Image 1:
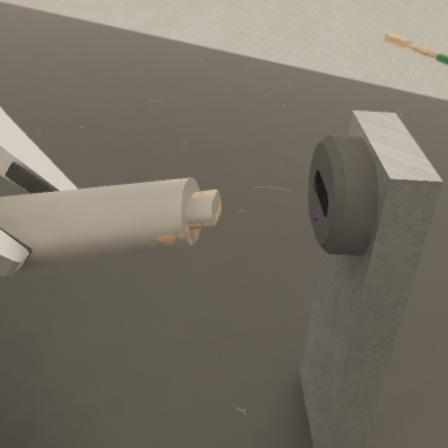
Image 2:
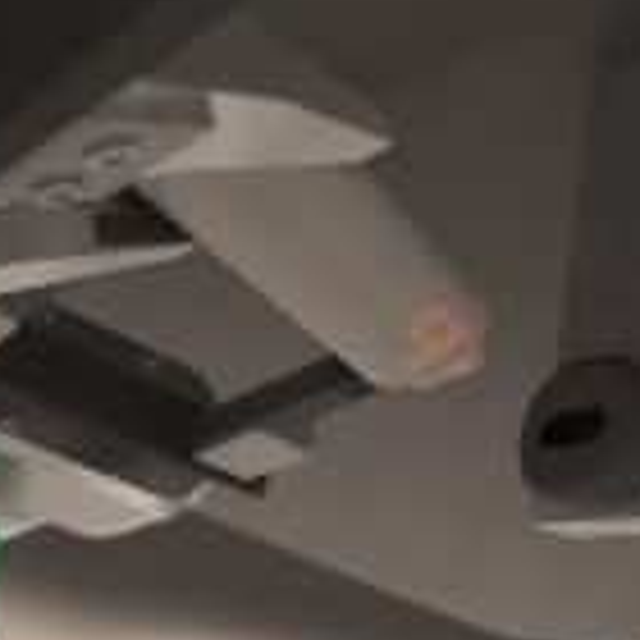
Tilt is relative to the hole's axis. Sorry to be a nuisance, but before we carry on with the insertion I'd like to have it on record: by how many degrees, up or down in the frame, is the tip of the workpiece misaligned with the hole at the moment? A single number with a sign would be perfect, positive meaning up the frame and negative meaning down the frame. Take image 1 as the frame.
+10.1°

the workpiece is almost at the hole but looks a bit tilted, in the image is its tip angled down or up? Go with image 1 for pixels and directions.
its tip is angled up.

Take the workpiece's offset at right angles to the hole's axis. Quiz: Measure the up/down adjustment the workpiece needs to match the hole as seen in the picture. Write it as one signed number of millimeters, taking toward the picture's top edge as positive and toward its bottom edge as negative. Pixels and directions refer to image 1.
+4 mm

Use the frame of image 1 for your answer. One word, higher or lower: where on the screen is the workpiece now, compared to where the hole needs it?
lower

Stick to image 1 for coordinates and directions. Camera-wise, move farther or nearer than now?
Farther

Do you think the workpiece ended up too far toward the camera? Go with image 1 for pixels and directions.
Yes

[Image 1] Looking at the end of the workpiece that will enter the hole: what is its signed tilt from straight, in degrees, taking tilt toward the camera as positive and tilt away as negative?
14.5°

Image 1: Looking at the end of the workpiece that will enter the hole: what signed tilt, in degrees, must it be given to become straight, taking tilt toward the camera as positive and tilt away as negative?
-14.5°

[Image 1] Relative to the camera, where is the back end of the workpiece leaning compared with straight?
Away from the camera
